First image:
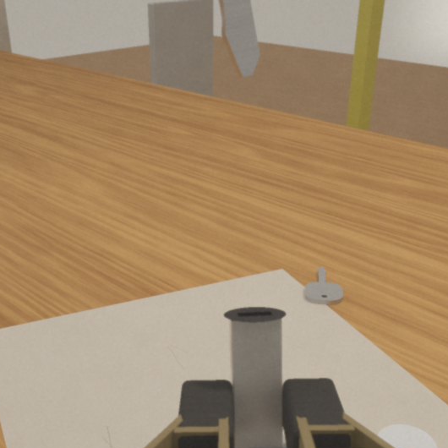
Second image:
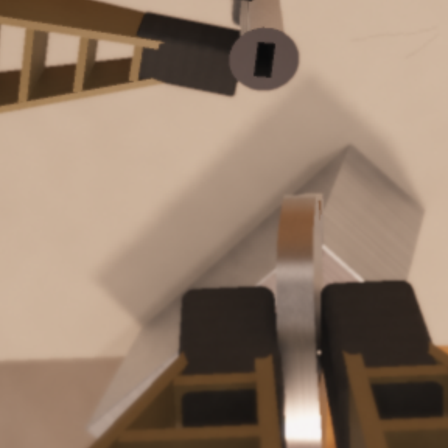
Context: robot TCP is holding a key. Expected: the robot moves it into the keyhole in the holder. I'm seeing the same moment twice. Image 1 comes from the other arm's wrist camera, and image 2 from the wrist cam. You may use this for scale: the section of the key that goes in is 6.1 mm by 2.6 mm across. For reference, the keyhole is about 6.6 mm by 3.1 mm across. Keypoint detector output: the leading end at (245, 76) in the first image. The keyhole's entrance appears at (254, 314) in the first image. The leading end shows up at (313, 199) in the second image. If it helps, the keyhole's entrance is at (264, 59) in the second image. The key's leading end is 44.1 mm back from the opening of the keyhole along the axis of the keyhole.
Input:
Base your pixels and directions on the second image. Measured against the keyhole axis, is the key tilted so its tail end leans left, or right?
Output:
left
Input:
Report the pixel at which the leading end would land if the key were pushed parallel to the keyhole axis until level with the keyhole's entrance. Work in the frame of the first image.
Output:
(250, 308)
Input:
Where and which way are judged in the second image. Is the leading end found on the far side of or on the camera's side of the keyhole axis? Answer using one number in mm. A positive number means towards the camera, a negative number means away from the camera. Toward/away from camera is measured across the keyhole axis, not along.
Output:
-0.8
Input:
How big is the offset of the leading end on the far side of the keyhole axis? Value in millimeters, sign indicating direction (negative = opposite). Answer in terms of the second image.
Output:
0.8
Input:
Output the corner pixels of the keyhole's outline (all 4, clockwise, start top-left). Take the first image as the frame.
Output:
(237, 313), (270, 311), (272, 315), (238, 317)
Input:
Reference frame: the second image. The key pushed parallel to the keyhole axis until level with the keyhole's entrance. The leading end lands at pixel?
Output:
(292, 60)
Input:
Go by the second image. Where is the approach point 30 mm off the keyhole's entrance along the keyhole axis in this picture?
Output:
(273, 147)
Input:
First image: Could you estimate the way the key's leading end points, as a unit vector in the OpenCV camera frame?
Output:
[0.22, 0.91, 0.36]
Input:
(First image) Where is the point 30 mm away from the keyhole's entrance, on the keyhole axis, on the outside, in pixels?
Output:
(251, 154)
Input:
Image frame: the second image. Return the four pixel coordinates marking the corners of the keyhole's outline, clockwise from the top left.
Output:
(257, 41), (275, 43), (271, 77), (253, 76)
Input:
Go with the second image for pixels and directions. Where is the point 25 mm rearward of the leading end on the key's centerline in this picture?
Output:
(308, 275)
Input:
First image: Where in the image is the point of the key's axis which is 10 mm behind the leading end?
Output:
(234, 18)
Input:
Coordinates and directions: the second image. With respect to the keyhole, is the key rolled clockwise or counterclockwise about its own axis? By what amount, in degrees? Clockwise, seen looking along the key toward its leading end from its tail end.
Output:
counterclockwise, 10.4°
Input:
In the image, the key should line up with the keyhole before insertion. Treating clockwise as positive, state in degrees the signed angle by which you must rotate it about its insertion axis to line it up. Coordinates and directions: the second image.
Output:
+10.4°
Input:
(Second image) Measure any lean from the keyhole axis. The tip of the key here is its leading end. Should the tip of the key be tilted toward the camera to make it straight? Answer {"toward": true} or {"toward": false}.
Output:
{"toward": true}
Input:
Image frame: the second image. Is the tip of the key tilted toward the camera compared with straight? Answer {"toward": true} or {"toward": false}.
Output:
{"toward": false}
